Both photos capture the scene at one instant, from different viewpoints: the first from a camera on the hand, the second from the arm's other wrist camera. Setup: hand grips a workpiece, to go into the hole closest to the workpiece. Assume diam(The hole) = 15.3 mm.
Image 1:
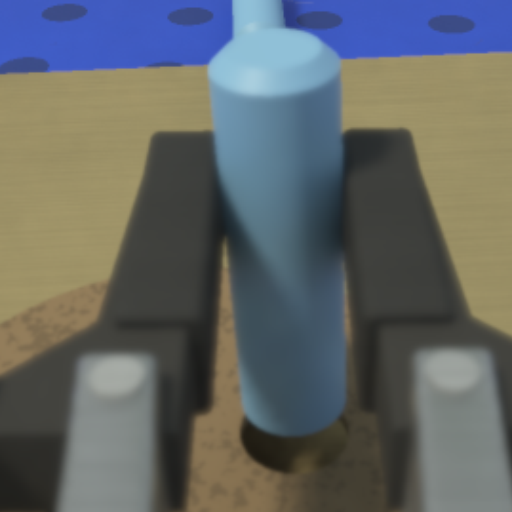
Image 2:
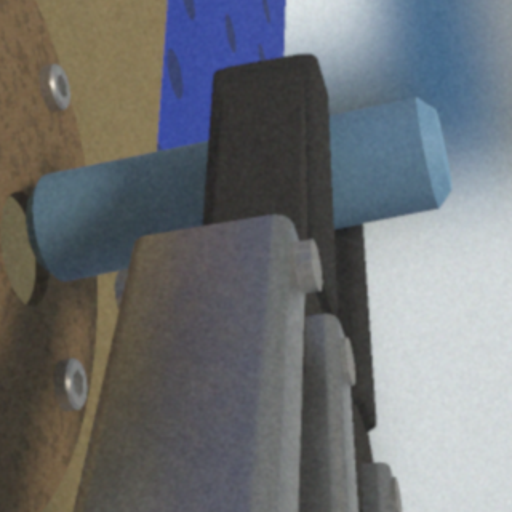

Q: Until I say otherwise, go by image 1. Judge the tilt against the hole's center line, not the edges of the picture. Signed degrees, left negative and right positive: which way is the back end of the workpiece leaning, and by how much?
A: -2°

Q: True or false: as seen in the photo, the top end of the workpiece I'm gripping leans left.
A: True

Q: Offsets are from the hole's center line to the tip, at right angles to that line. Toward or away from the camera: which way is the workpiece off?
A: Away from the camera
